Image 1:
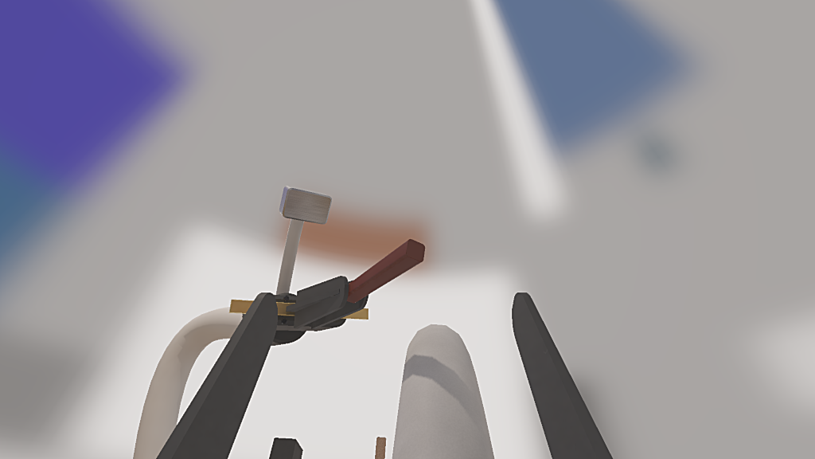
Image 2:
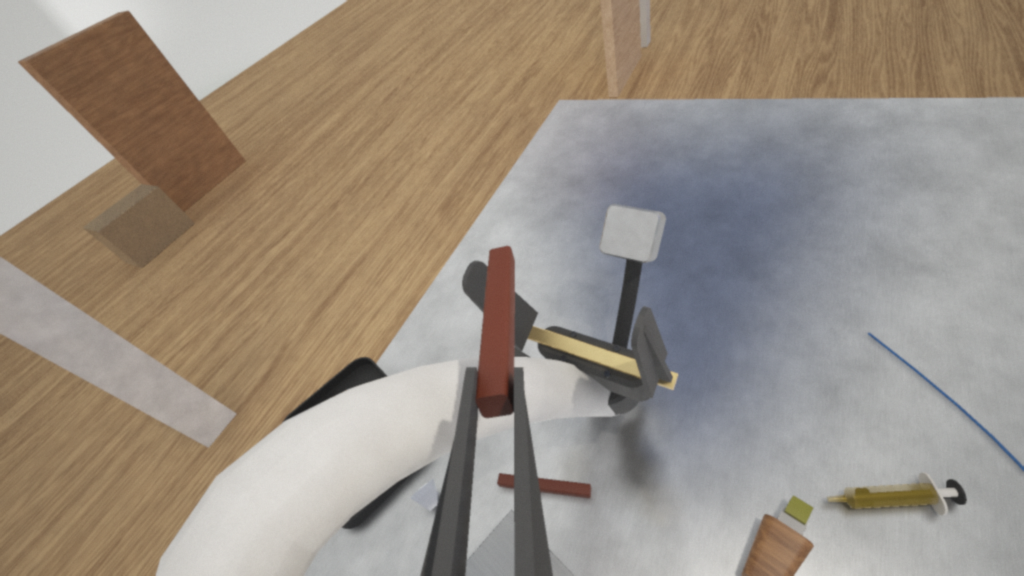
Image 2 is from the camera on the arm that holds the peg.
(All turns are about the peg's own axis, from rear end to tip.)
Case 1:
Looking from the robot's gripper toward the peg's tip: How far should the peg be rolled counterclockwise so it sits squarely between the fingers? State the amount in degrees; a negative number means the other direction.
-14.0

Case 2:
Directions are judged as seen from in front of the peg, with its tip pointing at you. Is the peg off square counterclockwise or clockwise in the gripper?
Clockwise

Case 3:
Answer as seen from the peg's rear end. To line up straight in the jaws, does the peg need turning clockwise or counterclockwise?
Clockwise

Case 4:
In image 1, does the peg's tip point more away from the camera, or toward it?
Toward

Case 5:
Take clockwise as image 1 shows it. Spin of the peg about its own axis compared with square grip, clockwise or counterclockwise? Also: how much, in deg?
Clockwise, 14.0°

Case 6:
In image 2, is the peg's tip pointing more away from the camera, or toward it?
Away
